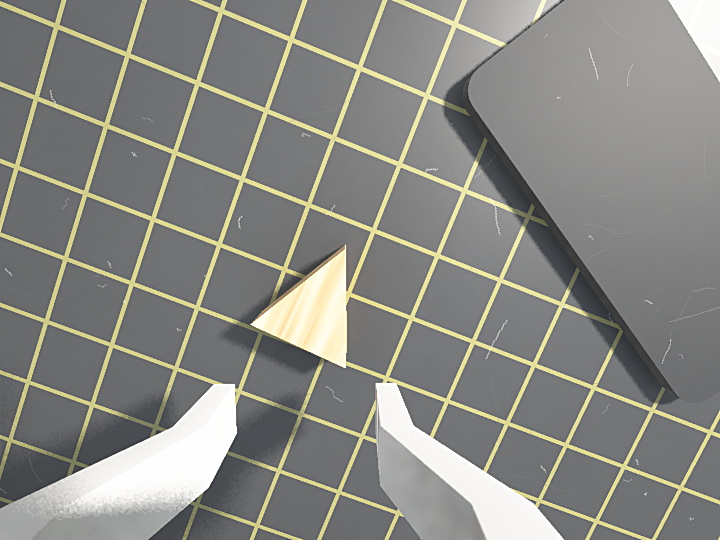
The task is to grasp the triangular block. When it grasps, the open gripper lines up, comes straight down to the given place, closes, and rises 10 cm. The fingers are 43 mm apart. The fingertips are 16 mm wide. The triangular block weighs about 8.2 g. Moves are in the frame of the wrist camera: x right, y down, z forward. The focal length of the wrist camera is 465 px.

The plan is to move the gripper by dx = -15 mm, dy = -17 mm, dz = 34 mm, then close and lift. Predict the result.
A finger hits the triangular block on the way in.

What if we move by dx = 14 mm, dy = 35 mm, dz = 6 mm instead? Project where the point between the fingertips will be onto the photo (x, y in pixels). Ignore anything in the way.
[351, 511]

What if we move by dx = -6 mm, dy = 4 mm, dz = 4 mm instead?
[289, 417]

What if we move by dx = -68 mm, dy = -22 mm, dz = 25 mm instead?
[125, 327]
